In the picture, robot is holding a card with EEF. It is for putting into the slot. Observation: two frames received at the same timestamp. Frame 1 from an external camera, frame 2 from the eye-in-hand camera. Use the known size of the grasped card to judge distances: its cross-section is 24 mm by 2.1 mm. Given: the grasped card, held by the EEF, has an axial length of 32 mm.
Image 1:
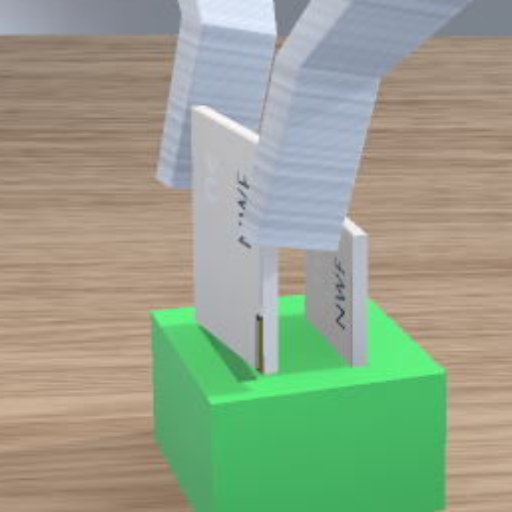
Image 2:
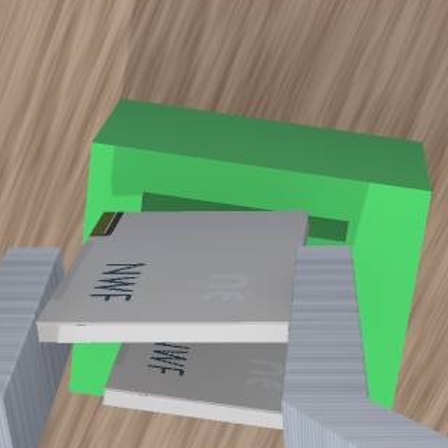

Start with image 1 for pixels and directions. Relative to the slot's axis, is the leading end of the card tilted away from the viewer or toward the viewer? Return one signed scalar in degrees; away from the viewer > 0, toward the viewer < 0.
1
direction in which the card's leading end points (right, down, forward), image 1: [-0.05, 0.97, 0.25]
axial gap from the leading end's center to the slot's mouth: 2 mm
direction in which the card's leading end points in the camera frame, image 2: [0.05, -0.32, 0.95]
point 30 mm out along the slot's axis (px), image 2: (221, 320)
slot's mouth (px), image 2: (244, 217)

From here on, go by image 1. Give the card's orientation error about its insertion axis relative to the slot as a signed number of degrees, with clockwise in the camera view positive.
-10°

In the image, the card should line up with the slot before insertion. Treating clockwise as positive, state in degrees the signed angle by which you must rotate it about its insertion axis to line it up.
+10°
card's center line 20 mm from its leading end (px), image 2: (181, 284)
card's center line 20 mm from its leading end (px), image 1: (233, 209)
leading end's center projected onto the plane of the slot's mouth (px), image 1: (235, 361)
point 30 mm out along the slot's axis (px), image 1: (222, 146)
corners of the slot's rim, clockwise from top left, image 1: (198, 325), (216, 323), (257, 379), (238, 382)
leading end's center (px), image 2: (206, 219)
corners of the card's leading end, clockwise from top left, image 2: (104, 211), (308, 209), (309, 226), (105, 228)
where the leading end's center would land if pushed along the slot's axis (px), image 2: (208, 212)

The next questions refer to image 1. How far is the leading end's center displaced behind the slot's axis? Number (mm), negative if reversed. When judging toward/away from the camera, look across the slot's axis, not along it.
-4

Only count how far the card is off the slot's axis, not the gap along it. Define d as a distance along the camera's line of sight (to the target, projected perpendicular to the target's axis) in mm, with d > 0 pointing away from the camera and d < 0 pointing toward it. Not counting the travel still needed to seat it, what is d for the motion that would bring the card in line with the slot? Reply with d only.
4
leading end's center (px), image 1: (234, 346)
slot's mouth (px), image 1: (226, 351)
